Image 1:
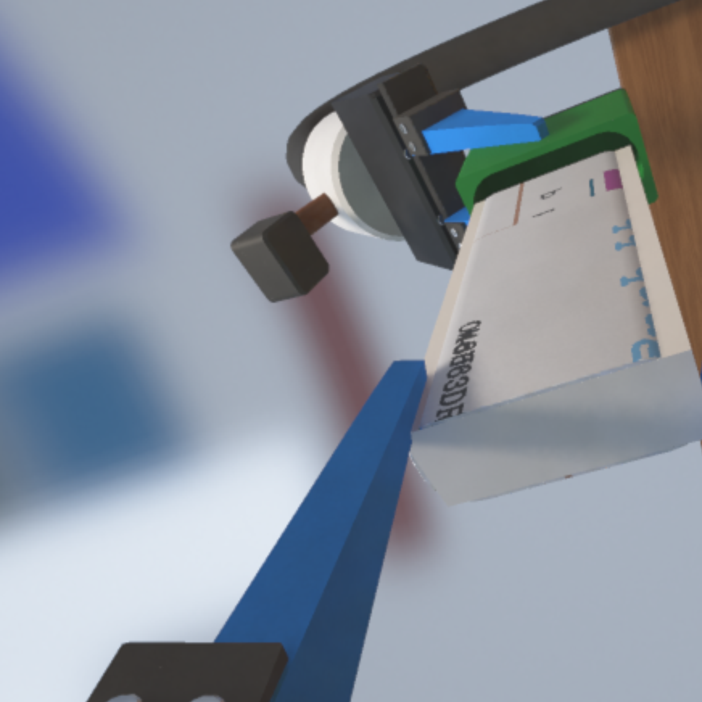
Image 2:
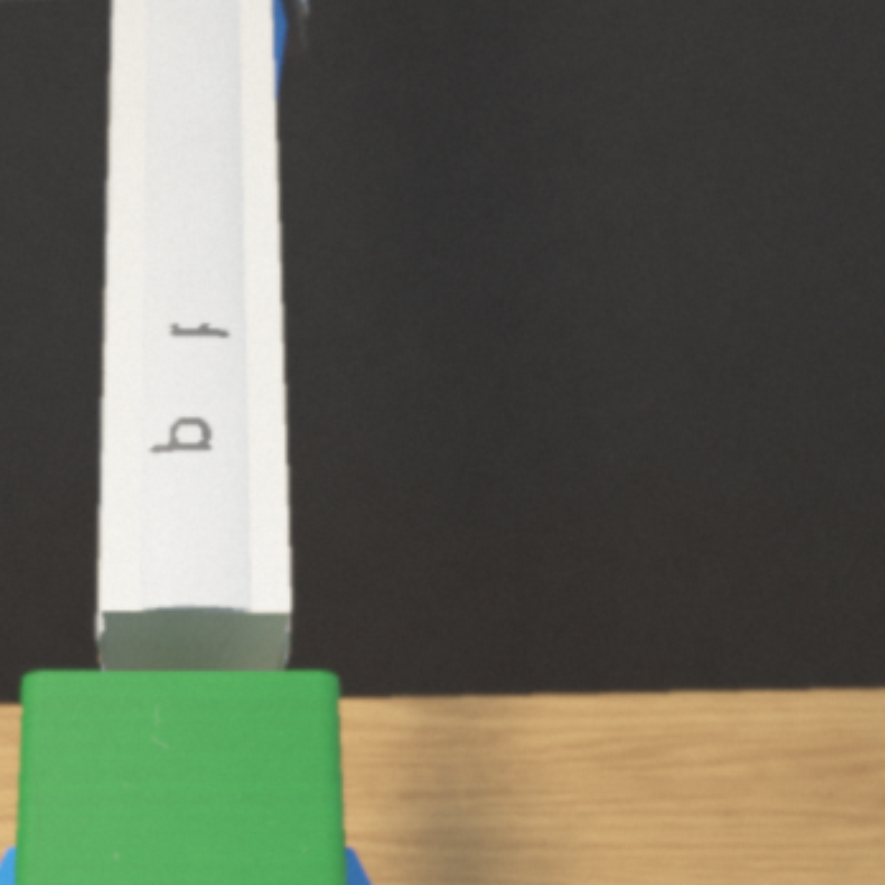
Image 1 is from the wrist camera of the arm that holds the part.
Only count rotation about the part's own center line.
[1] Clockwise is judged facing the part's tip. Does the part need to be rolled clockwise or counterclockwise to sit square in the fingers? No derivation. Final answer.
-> counterclockwise
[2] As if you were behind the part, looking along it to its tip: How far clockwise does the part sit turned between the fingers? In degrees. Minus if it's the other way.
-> -20.6
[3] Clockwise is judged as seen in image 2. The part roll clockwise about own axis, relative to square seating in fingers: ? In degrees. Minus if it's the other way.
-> 20.6
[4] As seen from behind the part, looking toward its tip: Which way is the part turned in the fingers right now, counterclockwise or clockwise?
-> counterclockwise
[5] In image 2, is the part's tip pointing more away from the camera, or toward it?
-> toward
